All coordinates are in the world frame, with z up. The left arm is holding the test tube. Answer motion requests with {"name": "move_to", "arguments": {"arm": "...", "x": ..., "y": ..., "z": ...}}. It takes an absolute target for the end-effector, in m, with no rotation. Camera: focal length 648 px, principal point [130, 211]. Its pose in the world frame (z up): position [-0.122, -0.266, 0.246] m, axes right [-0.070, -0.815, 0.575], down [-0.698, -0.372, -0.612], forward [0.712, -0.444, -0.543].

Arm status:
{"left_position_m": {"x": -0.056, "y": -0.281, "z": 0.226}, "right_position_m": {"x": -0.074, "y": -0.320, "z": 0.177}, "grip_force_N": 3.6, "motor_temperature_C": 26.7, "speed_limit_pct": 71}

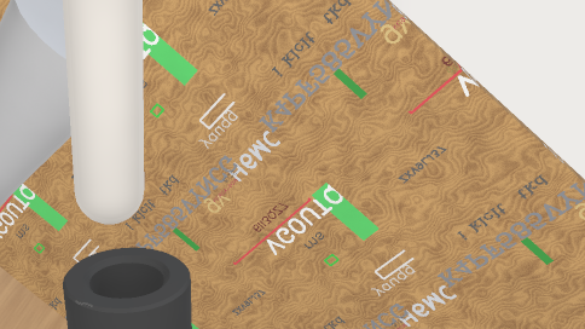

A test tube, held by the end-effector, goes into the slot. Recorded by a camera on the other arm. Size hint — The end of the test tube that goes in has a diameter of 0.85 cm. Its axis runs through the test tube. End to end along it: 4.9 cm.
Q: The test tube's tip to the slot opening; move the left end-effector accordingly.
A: {"name": "move_to", "arguments": {"arm": "left", "x": -0.058, "y": -0.288, "z": 0.220}}

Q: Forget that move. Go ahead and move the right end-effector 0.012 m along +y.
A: {"name": "move_to", "arguments": {"arm": "right", "x": -0.074, "y": -0.308, "z": 0.177}}
